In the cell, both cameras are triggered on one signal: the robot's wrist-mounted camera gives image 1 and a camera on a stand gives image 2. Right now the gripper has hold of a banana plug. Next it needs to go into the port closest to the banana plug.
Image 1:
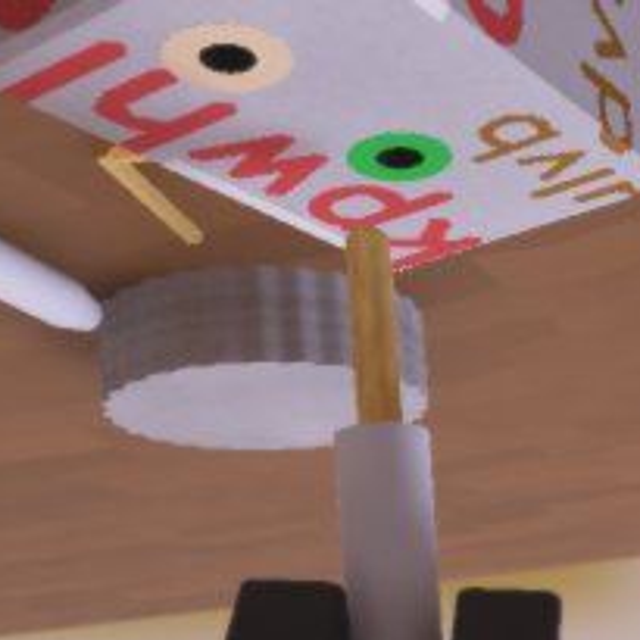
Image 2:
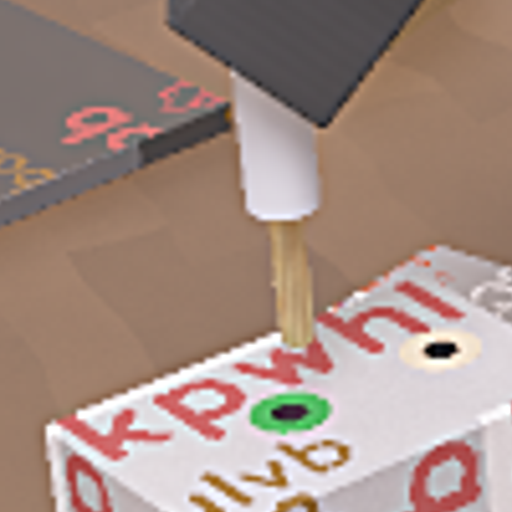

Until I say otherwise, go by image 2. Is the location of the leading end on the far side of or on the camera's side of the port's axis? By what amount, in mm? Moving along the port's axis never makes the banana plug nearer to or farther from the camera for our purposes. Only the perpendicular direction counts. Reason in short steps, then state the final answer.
Image 2: leading end at (299, 342), port at (290, 413)
Image 1: leading end at (366, 232), port at (399, 157)
Let g be the gap along the axis, d the offset away from image 2's camera, and s the offset to the right in image 2
s ≈ 1.9 mm
In image 2 it looks 8.0 mm out along the axis: 0.87 g + 0.49 d = 8.0
In image 1 it looks -3.4 mm across the axis (right is positive): -1.0 d - 0.09 s = -3.4
Solving: g = 7.4 mm, d = 3.2 mm
=> Far side, 3.2 mm
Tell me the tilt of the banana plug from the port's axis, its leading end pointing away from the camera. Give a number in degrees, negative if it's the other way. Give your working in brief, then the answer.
If it were straight, the banana plug would be seen about 61° from end-on
It's seen about 61° from end-on
Its back end leans 61 - 61 = 0°
=> 0
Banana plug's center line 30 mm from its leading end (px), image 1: (390, 569)
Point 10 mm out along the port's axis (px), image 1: (407, 268)
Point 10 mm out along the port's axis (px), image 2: (281, 337)
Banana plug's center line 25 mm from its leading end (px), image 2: (277, 147)
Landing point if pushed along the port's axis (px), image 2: (305, 397)
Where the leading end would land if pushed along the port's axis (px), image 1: (360, 150)
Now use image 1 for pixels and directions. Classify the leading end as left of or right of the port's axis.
Left
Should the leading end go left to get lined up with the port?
No
